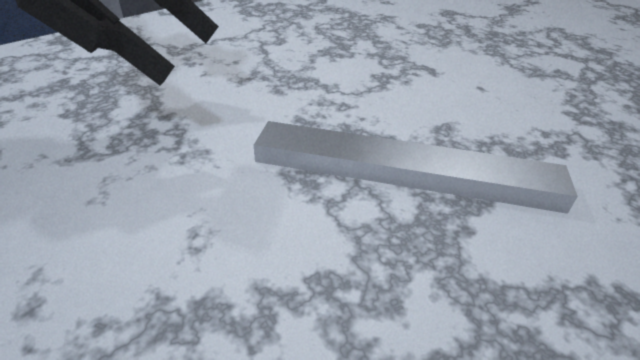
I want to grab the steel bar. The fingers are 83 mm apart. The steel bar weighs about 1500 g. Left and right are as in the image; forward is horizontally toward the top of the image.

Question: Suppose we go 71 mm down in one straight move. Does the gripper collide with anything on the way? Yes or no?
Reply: Yes
